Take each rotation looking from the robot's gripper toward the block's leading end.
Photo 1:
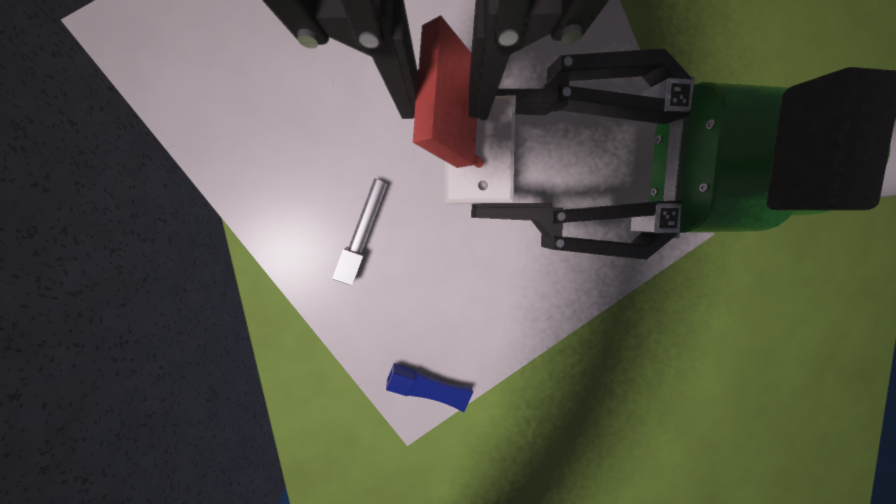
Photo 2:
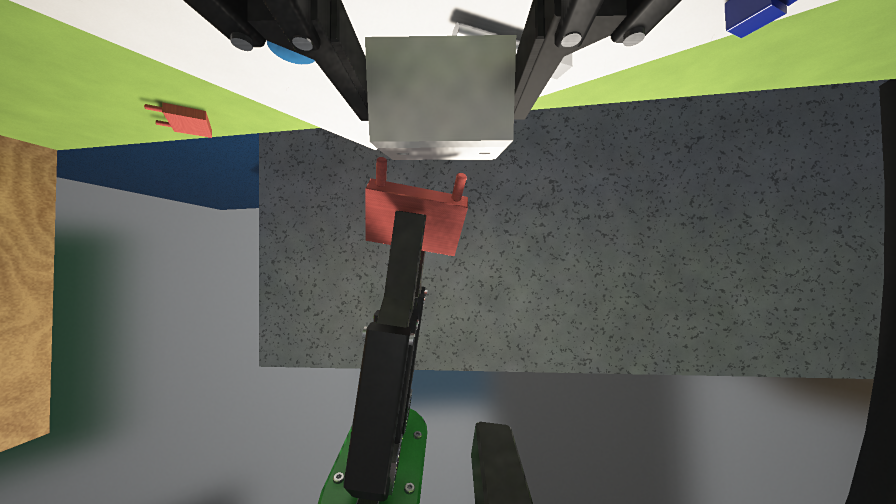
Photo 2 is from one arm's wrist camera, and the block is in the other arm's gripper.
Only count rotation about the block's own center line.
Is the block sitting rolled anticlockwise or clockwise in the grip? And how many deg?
Clockwise, 4.8°

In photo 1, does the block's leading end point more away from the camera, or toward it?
Away
